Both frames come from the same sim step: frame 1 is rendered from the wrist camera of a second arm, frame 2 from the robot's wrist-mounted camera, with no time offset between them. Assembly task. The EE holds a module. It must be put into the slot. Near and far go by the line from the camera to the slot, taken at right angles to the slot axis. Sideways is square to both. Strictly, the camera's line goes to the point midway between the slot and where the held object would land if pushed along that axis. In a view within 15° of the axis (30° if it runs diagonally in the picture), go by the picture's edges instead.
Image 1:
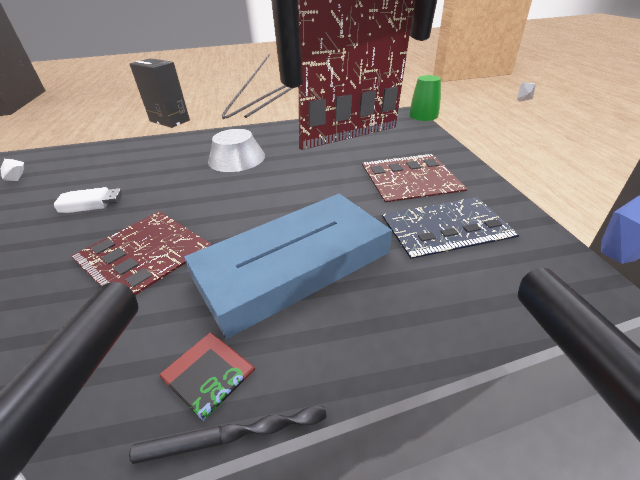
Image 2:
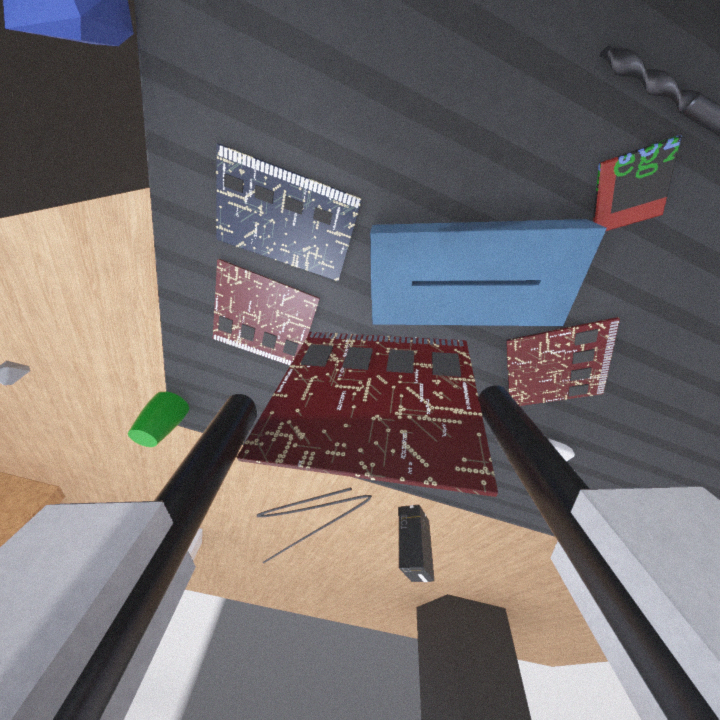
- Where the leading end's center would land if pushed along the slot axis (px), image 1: (350, 212)
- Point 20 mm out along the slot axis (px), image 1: (285, 210)
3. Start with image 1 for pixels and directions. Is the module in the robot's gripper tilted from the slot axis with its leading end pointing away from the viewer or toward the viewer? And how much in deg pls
2° toward
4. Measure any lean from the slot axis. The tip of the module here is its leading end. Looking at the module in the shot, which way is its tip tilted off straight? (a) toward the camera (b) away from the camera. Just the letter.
a
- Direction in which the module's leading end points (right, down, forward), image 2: [0.17, -0.61, 0.78]
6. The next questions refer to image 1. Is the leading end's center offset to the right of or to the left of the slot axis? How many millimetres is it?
33.3 mm right
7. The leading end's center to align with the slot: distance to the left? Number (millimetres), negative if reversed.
33.3
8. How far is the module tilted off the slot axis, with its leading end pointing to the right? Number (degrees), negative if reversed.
-4
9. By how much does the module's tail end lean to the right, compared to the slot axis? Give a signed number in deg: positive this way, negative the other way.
4
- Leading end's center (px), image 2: (384, 337)
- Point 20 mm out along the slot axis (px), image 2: (484, 302)
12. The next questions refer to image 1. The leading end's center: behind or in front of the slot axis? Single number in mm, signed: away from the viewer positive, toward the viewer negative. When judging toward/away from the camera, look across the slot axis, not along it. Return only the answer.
23.8
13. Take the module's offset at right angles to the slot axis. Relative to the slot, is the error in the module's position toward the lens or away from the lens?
Away from the lens
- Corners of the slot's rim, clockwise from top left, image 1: (235, 265), (334, 221), (336, 223), (237, 268)
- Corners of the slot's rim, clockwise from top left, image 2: (412, 281), (540, 280), (539, 285), (411, 286)
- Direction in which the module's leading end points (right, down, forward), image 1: [-0.02, 0.80, 0.60]
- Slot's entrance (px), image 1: (289, 243)
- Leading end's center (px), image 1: (350, 137)
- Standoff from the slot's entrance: 44.1 mm
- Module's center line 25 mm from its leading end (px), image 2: (376, 382)
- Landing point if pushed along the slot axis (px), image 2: (387, 288)
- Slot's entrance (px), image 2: (474, 283)
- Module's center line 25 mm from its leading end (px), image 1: (355, 82)
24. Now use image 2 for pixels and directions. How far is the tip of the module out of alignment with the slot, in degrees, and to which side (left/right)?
4 degrees, right
